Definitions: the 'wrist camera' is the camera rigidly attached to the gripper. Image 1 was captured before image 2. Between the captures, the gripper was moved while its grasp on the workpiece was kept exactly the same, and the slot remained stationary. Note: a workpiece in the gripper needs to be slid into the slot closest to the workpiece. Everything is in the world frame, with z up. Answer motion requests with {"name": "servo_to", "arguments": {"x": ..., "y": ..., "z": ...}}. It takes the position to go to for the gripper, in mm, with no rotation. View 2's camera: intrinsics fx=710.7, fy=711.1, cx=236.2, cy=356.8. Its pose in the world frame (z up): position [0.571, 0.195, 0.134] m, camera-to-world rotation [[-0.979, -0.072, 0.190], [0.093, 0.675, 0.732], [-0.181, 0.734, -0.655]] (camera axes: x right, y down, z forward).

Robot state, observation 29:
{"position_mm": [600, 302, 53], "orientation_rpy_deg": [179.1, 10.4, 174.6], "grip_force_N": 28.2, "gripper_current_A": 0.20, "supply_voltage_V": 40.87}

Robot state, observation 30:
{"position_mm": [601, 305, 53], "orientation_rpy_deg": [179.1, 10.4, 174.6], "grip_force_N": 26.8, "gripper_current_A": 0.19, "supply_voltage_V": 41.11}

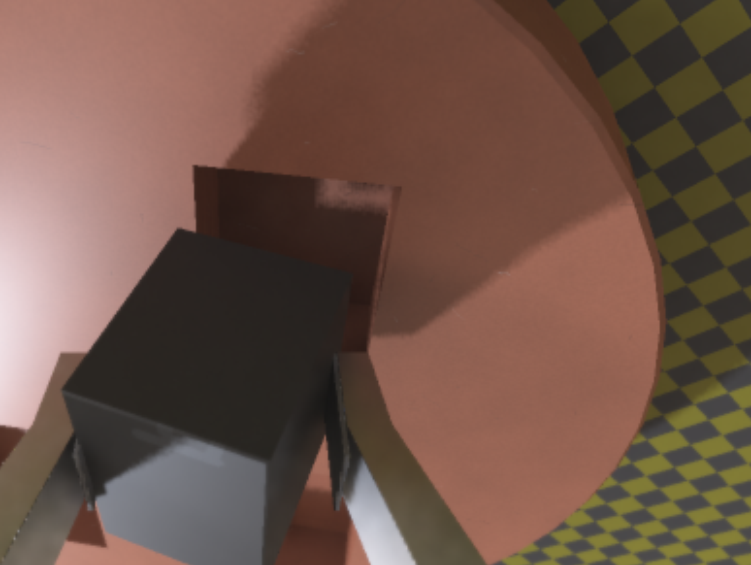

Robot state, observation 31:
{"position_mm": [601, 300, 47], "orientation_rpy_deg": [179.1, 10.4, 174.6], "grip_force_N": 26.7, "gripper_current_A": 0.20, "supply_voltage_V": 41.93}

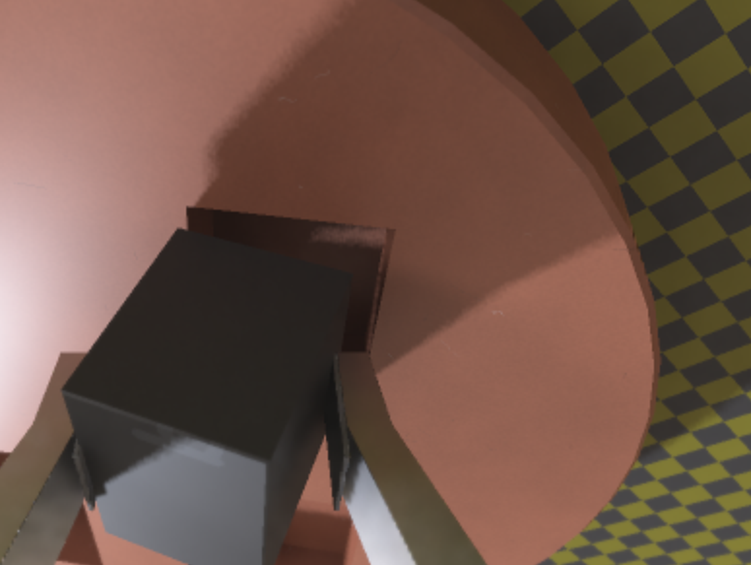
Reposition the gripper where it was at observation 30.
{"name": "servo_to", "arguments": {"x": 601, "y": 305, "z": 53}}
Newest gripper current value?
0.20 A
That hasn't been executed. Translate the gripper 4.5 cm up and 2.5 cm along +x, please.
{"name": "servo_to", "arguments": {"x": 626, "y": 300, "z": 92}}
